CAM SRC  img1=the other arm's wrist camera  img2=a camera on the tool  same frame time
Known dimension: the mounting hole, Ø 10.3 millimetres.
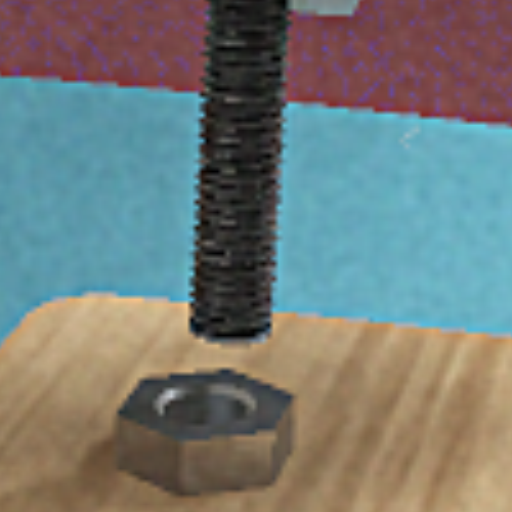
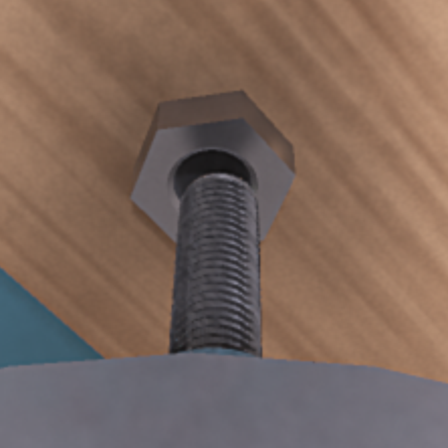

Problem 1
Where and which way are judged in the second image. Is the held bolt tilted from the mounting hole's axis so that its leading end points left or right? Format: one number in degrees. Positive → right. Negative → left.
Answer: 1
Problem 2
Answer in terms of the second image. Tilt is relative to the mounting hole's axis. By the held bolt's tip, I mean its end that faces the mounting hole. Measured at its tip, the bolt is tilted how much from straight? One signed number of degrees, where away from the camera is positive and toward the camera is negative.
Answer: +4°
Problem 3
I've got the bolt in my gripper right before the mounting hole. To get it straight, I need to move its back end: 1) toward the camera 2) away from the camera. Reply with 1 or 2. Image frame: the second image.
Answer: 2
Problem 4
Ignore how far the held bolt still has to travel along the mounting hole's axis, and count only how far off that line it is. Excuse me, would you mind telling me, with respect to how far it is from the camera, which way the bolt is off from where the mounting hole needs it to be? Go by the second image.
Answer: Too near the camera
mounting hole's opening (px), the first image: [205, 404]
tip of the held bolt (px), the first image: [229, 332]
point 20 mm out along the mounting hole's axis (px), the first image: [205, 245]
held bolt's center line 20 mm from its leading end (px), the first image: [239, 167]
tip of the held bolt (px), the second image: [219, 206]
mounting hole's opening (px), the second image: [212, 186]
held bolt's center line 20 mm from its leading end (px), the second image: [216, 296]
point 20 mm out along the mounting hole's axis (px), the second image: [210, 279]
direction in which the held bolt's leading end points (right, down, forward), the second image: [0.03, -0.58, 0.81]
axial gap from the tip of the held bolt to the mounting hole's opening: 8.8 mm
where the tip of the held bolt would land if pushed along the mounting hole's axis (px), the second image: [219, 168]
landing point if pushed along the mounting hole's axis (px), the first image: [229, 401]
